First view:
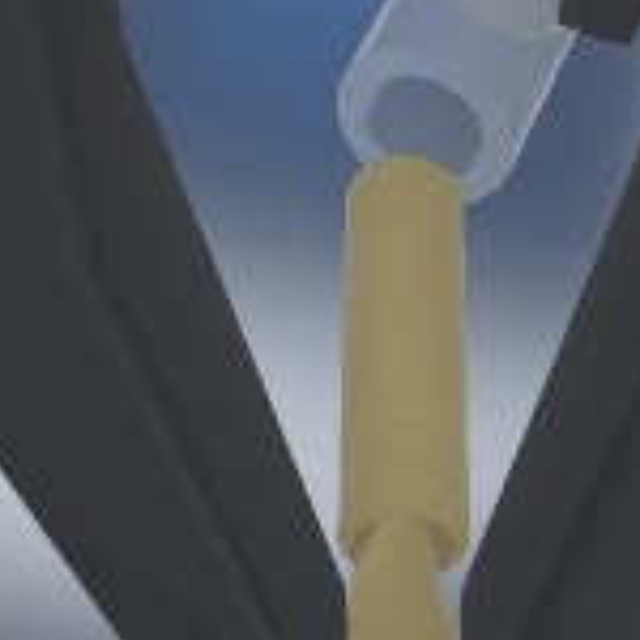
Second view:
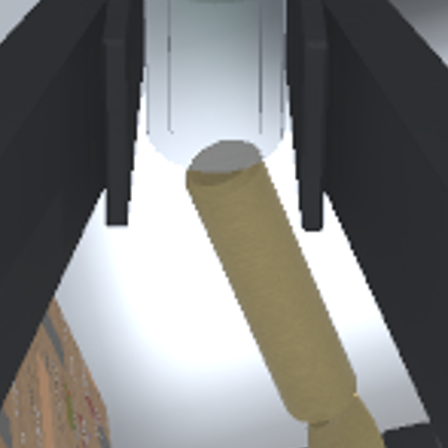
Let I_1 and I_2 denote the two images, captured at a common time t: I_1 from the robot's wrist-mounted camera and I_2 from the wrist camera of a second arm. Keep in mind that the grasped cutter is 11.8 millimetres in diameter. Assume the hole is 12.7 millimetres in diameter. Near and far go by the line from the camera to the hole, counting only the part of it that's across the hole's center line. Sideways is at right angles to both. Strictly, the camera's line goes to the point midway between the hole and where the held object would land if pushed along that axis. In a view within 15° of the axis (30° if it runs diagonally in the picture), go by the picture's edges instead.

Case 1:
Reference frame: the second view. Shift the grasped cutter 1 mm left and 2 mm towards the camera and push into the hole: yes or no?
No. Tilt the grasped cutter's rear end 20° left, pivoting on its leading end. Then make that move, and slide it straight in.
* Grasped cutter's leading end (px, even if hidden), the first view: (404, 194)
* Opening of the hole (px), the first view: (424, 128)
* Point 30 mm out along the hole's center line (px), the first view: (317, 334)
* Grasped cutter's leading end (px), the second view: (219, 162)
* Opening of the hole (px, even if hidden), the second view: (215, 125)
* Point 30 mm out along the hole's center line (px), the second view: (215, 291)
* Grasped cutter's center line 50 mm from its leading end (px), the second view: (330, 415)
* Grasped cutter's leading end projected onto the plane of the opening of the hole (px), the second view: (219, 117)
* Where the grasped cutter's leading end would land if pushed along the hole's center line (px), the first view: (430, 143)
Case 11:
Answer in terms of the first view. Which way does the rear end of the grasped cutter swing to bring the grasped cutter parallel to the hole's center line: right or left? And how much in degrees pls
Left, 18°
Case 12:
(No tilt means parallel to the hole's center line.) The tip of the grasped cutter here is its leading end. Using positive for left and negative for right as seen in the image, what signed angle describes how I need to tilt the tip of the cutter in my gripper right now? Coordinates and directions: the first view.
-18°
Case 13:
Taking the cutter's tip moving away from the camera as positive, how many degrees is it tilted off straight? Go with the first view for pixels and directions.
9°
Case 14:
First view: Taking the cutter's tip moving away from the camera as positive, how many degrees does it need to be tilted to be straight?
-9°
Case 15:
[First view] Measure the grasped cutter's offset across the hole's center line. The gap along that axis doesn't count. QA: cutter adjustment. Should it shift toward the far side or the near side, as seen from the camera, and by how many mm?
Near side, 1 mm
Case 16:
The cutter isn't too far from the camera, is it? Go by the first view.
Yes, it is.
